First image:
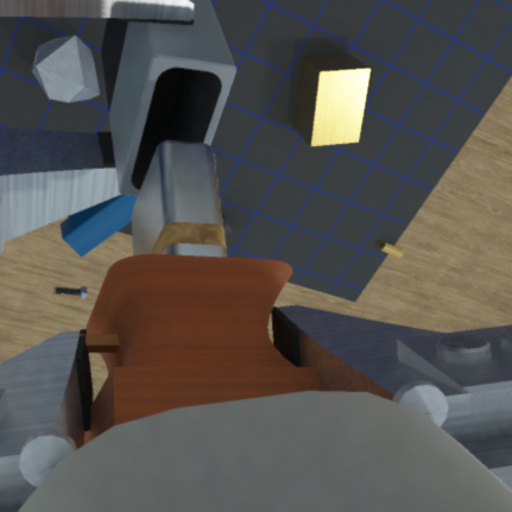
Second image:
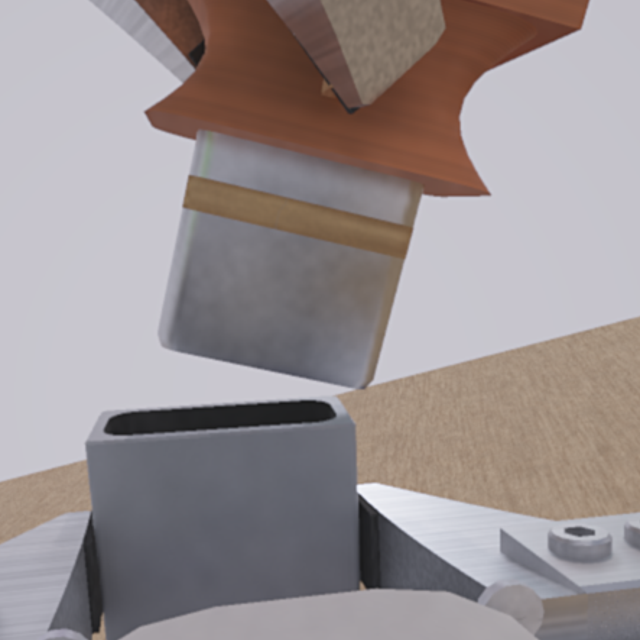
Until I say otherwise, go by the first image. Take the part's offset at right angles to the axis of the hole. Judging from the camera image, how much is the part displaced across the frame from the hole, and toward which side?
3 mm toward the left
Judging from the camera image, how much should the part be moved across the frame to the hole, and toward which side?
3 mm toward the right
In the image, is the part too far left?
Yes
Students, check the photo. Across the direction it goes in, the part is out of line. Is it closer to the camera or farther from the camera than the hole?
Farther
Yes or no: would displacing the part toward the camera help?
Yes
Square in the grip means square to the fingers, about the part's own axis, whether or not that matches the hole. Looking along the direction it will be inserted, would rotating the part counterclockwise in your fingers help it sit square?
Yes
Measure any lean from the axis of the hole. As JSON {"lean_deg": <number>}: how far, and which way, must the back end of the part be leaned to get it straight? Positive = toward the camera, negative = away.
{"lean_deg": 15}
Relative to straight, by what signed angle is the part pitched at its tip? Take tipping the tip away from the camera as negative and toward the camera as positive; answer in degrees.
+15°
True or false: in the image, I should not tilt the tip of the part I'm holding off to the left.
False
